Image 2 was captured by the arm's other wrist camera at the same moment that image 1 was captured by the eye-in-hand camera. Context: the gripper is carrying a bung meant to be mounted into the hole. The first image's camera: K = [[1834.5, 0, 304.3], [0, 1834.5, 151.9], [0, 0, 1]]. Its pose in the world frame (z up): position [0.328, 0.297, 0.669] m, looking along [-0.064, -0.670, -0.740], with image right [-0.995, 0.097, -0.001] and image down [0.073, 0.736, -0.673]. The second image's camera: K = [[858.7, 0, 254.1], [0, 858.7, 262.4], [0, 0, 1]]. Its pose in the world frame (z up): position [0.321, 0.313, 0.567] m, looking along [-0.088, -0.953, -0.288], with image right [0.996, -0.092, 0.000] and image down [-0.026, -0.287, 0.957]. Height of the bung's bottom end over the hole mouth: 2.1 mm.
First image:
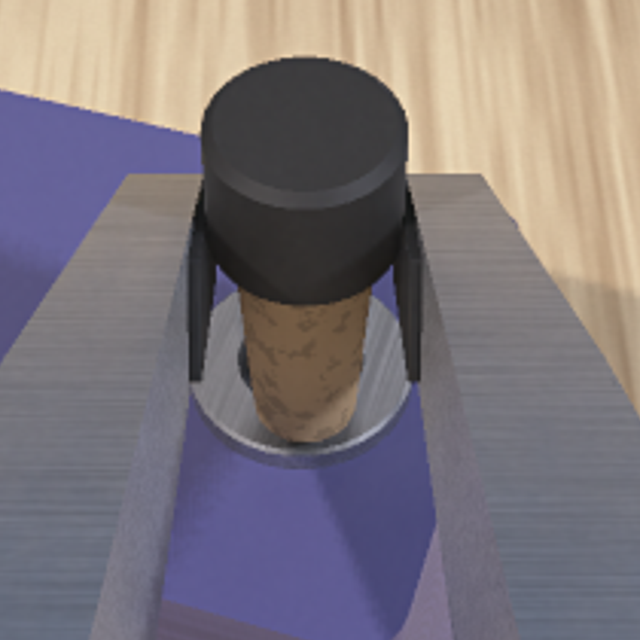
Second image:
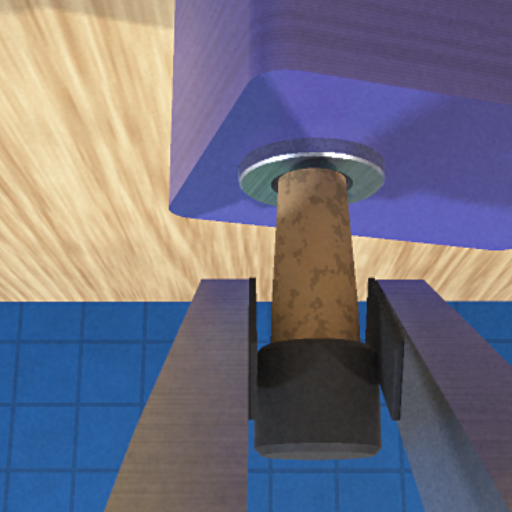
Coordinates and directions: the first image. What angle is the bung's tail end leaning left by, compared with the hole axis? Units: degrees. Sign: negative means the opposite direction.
0
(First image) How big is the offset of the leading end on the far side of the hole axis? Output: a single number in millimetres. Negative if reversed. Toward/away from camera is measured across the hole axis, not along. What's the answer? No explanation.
-6.5
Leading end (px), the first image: (305, 399)
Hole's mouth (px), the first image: (300, 358)
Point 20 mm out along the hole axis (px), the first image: (300, 233)
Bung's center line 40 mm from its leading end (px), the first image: (304, 123)
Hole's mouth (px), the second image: (311, 184)
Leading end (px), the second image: (312, 181)
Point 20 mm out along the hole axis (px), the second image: (314, 308)
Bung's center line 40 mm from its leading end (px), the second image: (317, 454)
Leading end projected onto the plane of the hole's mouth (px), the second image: (311, 168)
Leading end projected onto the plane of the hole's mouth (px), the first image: (305, 411)
